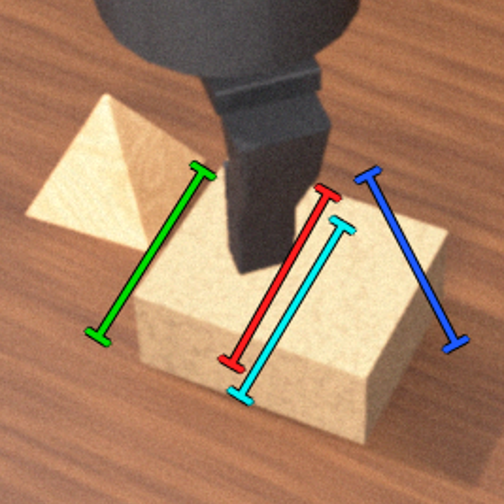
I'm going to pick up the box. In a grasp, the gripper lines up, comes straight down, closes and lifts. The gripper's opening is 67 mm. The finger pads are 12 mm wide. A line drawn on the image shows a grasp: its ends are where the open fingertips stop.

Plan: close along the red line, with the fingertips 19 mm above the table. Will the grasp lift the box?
Yes
